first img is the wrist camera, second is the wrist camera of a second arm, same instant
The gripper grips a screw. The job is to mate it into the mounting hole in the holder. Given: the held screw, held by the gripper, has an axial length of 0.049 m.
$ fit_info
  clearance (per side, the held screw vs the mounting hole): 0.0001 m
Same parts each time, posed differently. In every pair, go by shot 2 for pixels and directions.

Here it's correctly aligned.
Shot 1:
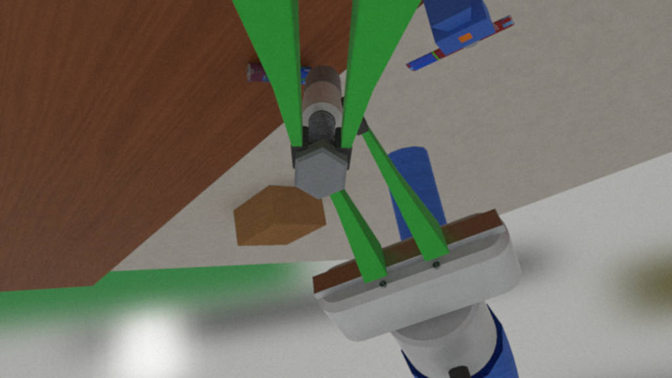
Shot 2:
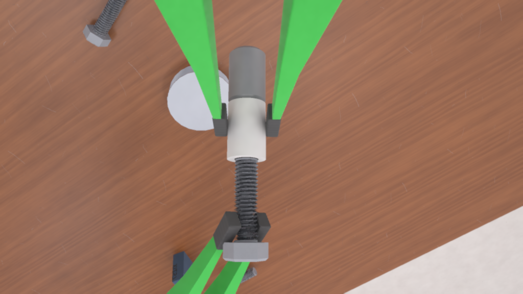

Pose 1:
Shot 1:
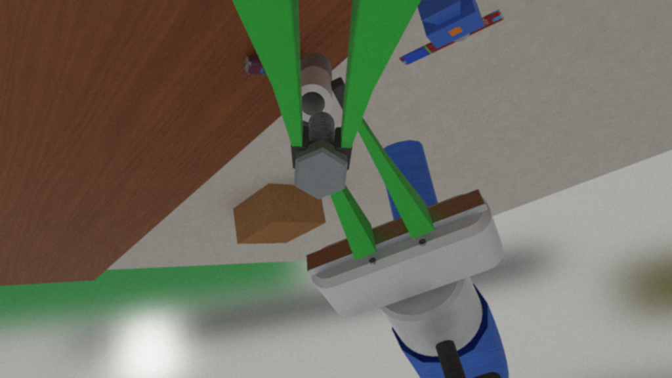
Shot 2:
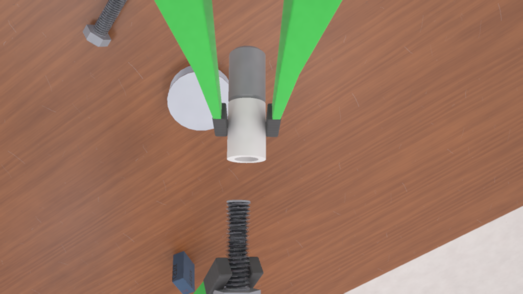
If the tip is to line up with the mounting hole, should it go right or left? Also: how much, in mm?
3.7 mm right
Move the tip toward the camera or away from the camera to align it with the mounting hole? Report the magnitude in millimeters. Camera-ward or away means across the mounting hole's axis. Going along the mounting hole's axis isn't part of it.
3.2 mm away
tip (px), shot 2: (238, 200)
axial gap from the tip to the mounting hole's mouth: 21.1 mm

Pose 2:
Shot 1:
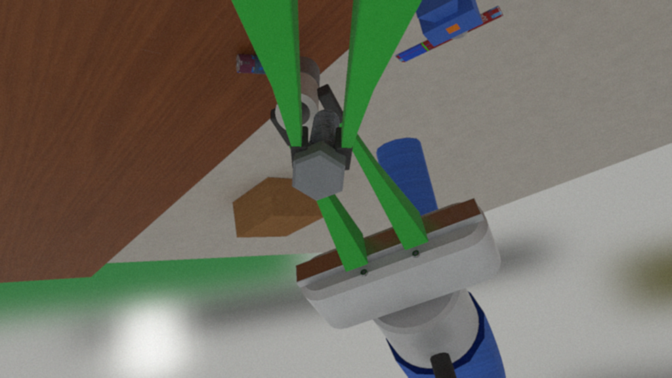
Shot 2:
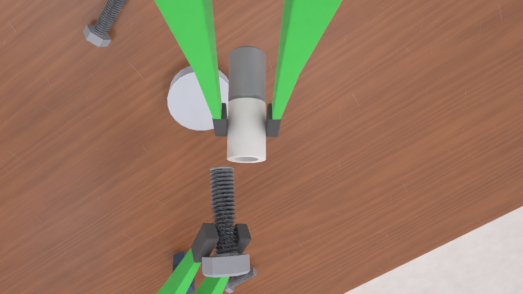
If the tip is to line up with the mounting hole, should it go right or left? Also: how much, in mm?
12.0 mm right
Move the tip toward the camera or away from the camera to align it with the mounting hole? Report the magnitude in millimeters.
6.4 mm away
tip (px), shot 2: (221, 168)
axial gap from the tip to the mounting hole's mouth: 6.0 mm

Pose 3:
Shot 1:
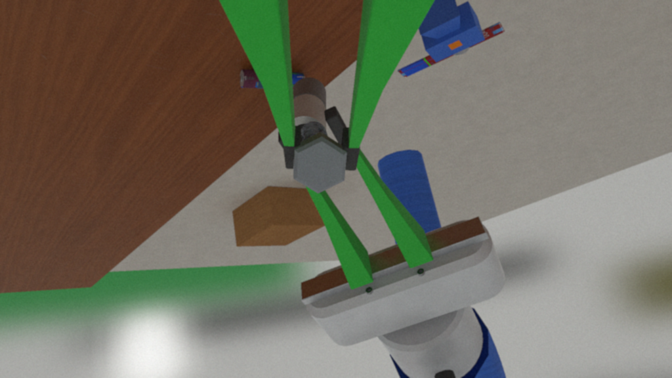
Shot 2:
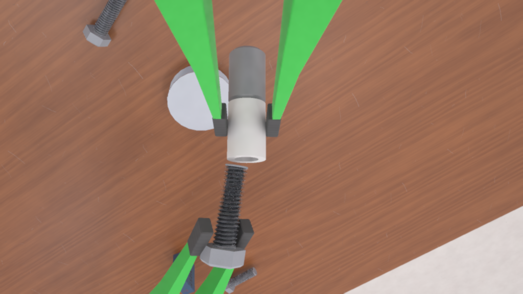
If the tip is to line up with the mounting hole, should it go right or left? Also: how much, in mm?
4.8 mm right
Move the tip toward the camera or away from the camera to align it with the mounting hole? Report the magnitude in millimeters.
0.5 mm toward
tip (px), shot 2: (236, 165)
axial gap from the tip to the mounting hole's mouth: 3.1 mm

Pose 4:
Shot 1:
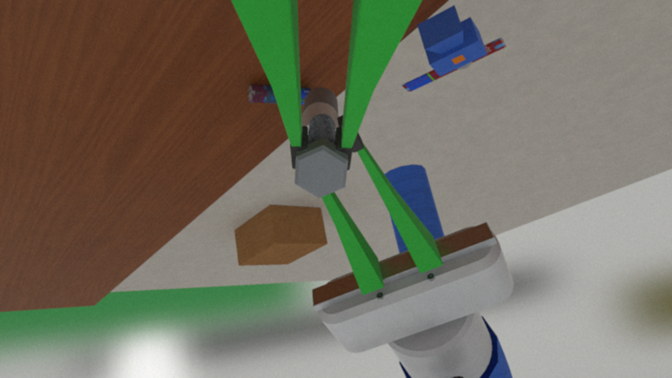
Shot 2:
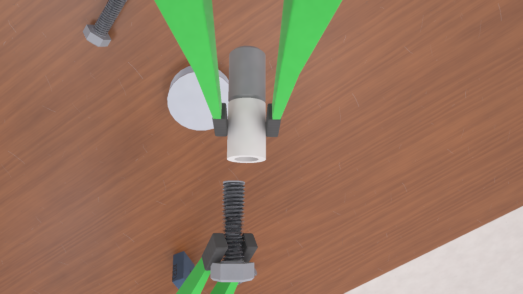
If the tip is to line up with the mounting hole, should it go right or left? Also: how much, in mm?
6.3 mm right
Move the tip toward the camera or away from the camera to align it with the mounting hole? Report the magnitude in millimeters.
10.0 mm toward
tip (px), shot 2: (233, 181)
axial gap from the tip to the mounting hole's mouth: 10.0 mm
